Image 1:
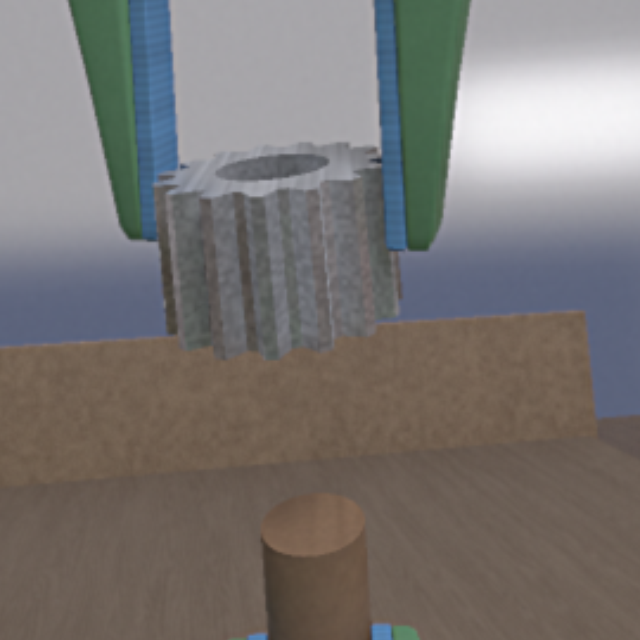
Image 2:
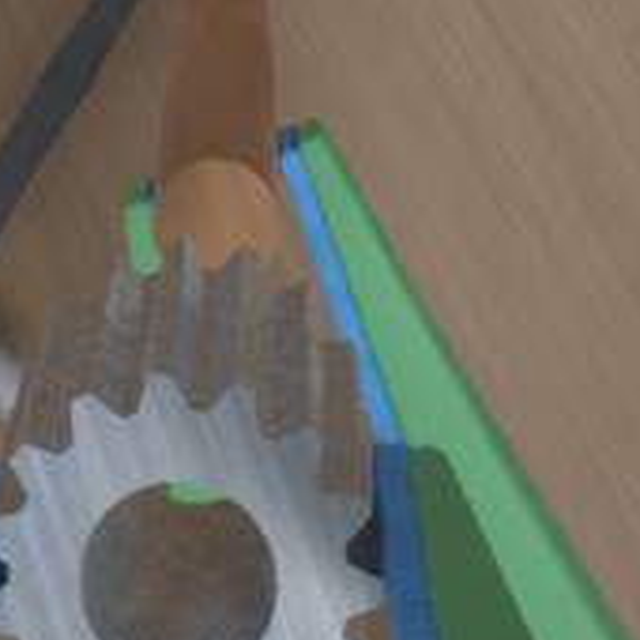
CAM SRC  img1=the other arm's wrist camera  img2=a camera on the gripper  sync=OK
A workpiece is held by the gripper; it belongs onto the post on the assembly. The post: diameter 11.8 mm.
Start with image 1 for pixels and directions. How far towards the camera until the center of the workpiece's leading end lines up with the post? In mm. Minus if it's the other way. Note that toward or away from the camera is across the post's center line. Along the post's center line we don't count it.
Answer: 0
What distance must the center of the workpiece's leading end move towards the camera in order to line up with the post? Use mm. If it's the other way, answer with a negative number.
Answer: 0
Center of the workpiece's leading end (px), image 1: [285, 310]
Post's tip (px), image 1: [312, 523]
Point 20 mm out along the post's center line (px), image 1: [301, 348]
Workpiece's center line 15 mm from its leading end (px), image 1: [273, 176]
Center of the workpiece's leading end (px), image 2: [193, 415]
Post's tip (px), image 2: [215, 225]
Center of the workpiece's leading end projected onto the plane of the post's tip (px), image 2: [202, 235]
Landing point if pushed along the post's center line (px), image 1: [300, 526]
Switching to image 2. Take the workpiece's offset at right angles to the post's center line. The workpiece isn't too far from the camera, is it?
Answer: Yes, it is.
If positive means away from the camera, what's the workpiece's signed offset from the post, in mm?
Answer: +1 mm
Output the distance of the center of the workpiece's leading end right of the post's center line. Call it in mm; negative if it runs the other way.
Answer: -1
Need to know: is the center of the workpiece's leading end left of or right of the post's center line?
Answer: Left
